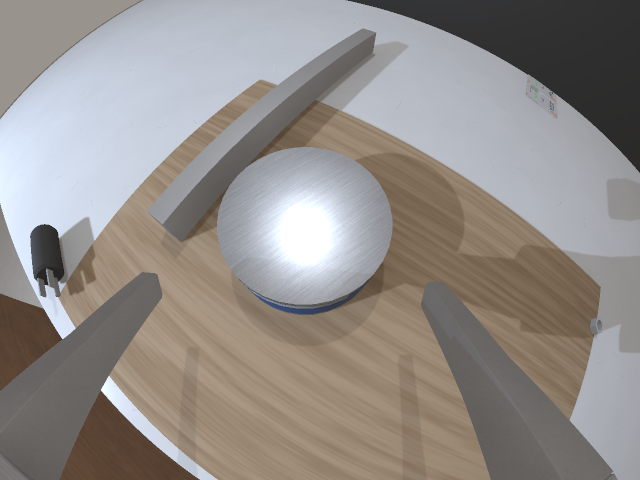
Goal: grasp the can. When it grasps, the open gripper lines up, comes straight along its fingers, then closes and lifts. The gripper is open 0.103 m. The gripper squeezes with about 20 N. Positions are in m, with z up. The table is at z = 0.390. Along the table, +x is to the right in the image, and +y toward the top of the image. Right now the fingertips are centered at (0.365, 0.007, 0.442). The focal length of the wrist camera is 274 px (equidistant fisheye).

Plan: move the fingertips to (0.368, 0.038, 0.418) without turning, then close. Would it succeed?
Yes.

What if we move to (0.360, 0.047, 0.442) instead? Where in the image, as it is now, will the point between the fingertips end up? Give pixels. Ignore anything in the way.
(278, 196)

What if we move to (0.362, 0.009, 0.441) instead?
(277, 286)
